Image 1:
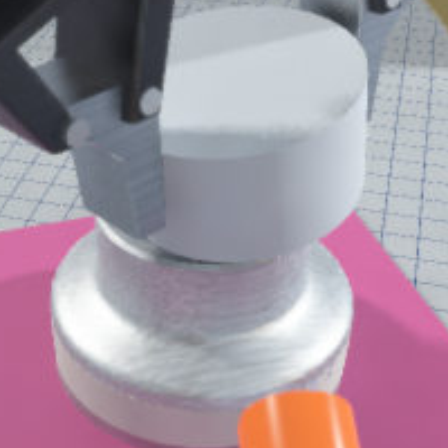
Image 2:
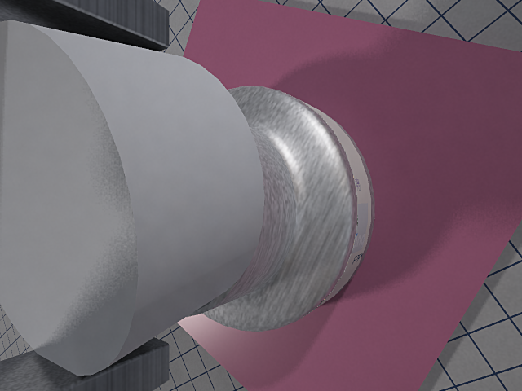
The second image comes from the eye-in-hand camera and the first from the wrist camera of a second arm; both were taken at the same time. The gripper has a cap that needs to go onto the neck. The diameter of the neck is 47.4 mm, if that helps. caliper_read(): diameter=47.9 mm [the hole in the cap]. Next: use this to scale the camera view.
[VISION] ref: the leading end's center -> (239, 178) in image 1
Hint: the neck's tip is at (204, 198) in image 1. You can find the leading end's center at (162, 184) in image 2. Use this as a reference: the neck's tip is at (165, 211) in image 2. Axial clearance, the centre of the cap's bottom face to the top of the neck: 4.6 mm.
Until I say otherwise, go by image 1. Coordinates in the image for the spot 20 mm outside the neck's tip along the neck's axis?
(207, 115)
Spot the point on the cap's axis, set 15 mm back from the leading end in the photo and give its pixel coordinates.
(234, 120)
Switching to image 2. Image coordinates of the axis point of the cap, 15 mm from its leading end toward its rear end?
(93, 197)
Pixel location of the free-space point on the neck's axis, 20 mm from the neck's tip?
(76, 216)
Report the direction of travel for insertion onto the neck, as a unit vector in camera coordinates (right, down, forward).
[0.55, 0.00, 0.84]
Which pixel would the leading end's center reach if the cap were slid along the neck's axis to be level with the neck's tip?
(178, 184)
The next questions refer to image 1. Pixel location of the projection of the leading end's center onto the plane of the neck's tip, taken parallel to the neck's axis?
(238, 196)
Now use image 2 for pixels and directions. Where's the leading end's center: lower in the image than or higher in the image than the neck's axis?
Higher
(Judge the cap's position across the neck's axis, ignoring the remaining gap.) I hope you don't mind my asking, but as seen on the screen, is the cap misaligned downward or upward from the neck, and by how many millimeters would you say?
Upward, 6 mm
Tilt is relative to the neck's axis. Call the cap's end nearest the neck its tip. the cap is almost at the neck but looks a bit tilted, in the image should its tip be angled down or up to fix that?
its tip should be angled down.
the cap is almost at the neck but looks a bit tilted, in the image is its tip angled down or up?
its tip is angled up.
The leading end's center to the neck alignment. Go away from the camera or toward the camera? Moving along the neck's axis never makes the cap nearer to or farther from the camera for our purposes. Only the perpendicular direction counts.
Away
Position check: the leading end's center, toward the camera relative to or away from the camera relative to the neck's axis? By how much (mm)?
4 mm toward
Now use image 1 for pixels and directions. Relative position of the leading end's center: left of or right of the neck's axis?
Right
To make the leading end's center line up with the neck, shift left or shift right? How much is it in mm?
7 mm left
